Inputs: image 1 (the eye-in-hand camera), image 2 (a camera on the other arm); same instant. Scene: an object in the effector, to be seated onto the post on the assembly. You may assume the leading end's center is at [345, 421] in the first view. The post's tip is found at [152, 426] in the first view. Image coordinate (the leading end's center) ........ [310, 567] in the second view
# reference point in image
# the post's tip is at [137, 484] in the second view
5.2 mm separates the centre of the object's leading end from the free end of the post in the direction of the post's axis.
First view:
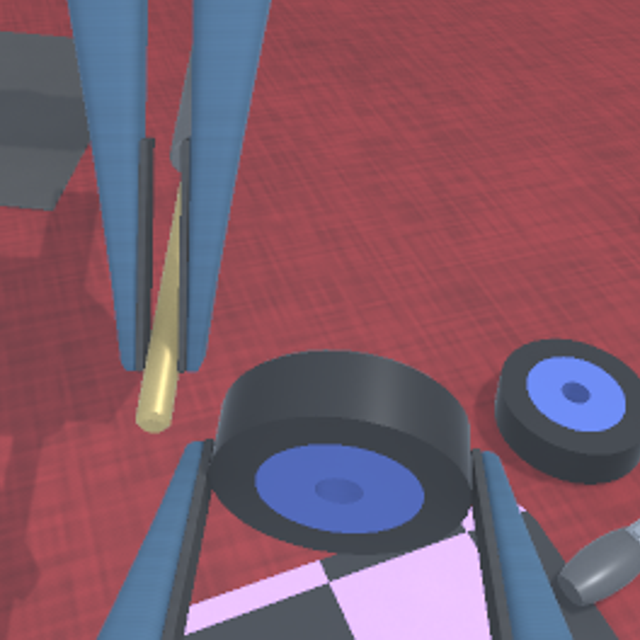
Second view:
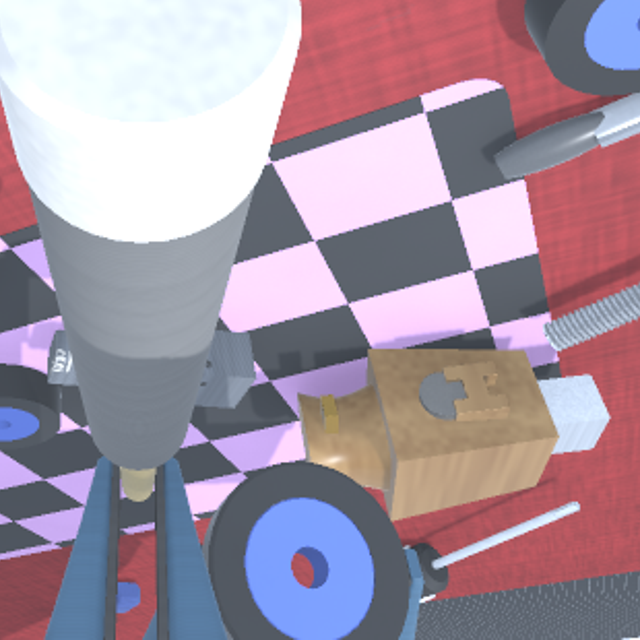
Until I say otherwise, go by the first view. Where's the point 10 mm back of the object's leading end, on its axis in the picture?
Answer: [339, 489]
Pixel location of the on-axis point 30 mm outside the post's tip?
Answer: [115, 638]
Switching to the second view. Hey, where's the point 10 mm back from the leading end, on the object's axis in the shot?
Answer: [296, 572]
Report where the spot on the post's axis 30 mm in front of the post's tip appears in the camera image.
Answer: [137, 504]
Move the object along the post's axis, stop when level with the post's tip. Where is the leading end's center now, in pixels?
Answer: [315, 565]
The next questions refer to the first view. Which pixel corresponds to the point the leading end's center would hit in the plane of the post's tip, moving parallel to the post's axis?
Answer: [345, 388]
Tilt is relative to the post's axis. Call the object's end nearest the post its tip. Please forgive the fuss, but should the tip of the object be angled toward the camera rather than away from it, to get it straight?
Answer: Yes
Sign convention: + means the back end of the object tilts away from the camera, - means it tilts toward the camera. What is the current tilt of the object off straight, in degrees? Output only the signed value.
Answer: -2
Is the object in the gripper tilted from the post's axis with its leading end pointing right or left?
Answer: right
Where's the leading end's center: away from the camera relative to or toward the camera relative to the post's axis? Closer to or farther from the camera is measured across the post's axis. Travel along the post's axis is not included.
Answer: toward
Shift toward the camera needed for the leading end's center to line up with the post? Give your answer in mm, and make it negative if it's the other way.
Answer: -15
